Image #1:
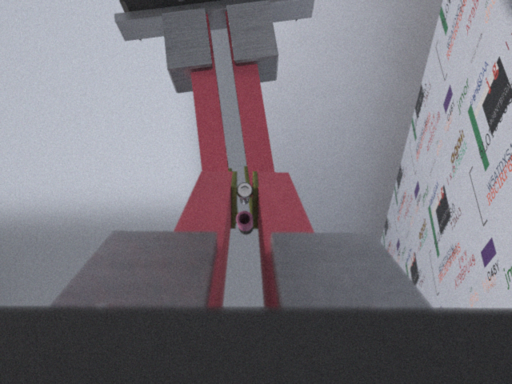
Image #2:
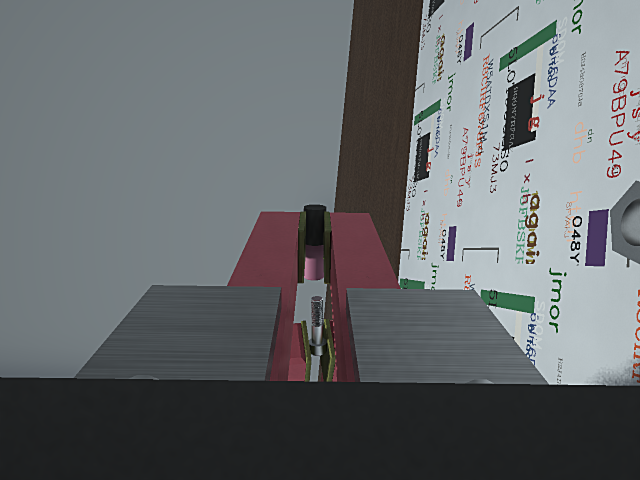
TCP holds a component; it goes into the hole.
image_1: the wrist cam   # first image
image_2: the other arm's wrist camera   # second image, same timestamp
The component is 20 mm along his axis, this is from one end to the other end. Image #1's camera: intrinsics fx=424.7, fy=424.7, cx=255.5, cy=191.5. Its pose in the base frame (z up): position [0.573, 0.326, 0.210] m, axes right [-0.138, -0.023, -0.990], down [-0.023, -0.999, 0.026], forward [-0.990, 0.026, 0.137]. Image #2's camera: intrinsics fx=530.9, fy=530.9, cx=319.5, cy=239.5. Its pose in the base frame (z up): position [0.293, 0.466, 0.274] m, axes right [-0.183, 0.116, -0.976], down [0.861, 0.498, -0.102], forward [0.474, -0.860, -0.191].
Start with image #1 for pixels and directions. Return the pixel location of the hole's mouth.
(244, 218)
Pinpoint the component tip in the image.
(244, 200)
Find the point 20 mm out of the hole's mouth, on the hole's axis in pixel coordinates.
(242, 209)
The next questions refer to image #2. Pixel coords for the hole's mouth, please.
(313, 276)
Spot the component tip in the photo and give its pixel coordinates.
(317, 298)
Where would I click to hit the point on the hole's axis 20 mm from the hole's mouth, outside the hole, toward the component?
(312, 330)
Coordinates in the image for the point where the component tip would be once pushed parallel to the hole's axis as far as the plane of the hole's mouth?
(317, 285)
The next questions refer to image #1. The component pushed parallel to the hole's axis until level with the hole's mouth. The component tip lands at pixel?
(244, 202)
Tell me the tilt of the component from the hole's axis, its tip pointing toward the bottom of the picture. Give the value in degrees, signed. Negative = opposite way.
-0.8
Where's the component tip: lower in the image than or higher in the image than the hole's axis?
higher
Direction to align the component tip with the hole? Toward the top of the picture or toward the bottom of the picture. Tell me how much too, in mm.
down, 7 mm
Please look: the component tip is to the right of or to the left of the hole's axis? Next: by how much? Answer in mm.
0 mm
